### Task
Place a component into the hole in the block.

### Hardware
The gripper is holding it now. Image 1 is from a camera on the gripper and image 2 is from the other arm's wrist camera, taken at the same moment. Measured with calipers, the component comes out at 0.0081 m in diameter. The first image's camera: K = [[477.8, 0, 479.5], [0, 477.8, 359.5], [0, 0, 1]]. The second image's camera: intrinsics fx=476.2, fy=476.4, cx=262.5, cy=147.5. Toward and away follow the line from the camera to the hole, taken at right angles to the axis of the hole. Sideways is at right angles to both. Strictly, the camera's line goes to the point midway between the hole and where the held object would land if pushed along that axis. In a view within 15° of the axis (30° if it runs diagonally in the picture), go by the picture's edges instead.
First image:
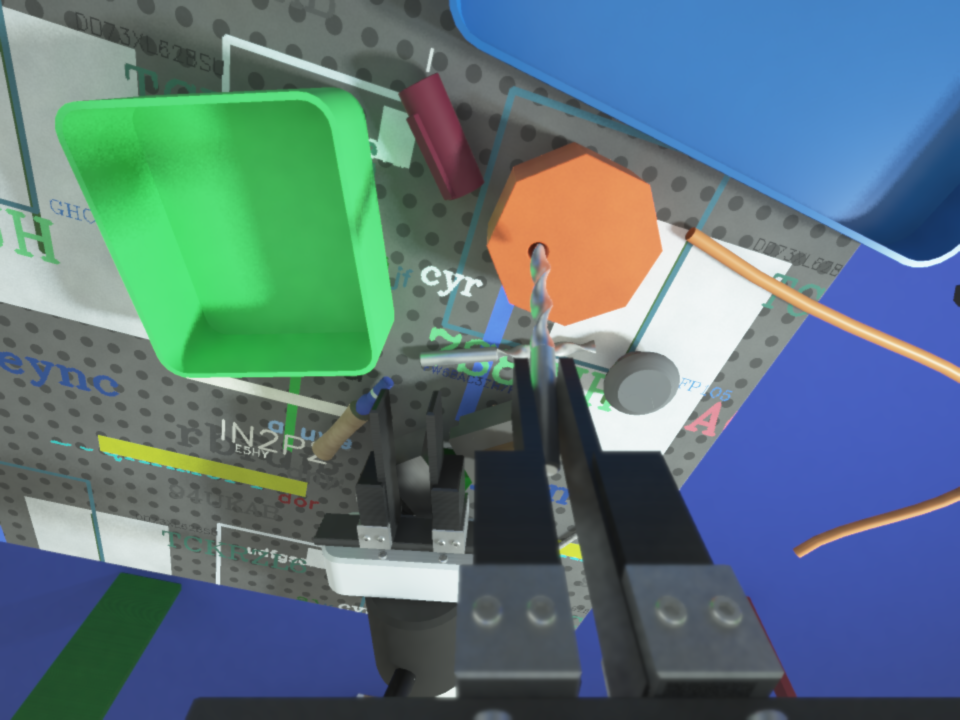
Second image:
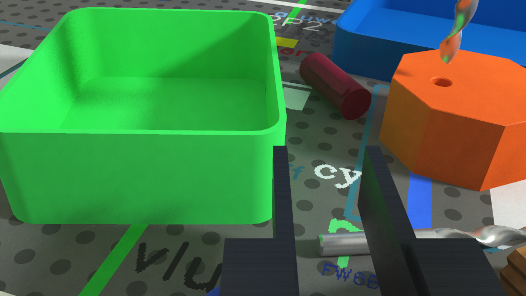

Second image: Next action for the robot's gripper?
Tilt the component's back end 5° left and 18° to the far side, pivoting on its leading end. Shift the component 1.4 mm right and 3.2 mm to the near side. Then slide it straight in.

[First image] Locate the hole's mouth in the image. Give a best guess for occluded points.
(537, 252)

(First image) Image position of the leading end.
(540, 252)

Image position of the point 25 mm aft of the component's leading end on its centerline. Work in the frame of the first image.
(541, 294)

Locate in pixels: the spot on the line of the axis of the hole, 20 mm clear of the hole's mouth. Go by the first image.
(541, 269)

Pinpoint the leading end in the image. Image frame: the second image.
(444, 57)

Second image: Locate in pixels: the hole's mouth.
(441, 81)

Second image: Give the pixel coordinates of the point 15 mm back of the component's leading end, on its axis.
(456, 30)

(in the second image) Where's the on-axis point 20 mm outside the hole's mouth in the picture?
(453, 38)

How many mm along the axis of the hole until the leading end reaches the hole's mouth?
9.9 mm

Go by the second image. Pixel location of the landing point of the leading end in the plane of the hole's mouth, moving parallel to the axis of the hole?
(439, 77)

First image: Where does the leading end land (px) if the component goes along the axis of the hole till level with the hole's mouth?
(538, 244)

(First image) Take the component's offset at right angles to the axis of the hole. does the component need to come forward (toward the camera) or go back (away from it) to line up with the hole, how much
back, 3.4 mm

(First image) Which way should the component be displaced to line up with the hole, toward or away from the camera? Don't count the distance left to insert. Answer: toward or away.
away

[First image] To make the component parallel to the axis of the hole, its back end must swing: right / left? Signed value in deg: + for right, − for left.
7
